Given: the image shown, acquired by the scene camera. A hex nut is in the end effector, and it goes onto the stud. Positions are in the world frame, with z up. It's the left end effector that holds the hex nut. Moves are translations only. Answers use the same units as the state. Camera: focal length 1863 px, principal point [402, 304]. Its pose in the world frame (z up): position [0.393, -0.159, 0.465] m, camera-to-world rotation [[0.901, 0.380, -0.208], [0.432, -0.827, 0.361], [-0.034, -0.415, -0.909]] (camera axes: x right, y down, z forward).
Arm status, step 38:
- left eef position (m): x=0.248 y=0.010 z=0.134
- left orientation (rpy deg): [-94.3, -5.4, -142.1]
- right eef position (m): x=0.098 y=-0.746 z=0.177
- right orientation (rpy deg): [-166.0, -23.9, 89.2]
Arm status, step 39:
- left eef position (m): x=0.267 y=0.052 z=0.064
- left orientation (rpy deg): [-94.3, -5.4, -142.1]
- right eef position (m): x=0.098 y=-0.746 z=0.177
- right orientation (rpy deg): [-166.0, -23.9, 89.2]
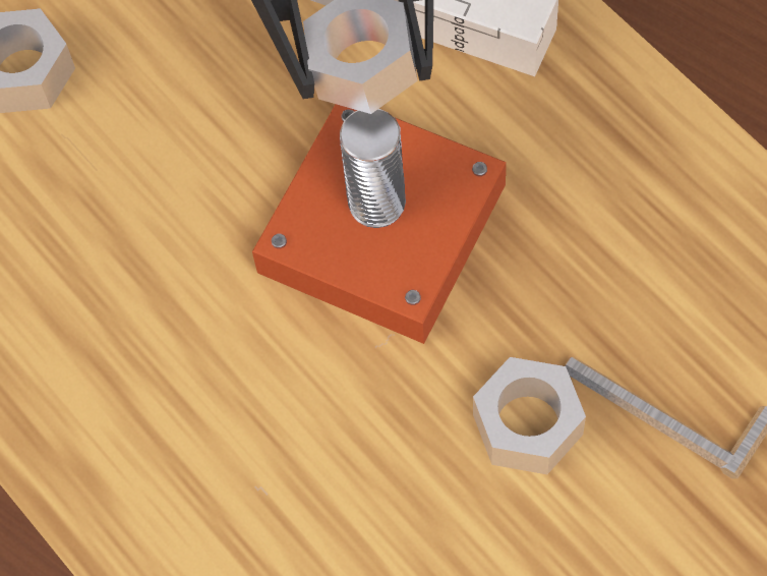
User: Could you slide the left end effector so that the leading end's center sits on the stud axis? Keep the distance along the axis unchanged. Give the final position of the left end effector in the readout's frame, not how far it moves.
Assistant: x=0.275 y=0.037 z=0.064
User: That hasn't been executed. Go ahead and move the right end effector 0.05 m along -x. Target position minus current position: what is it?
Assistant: x=-0.050 y=0.000 z=0.000
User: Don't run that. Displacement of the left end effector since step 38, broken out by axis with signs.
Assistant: x=0.019 y=0.042 z=-0.070
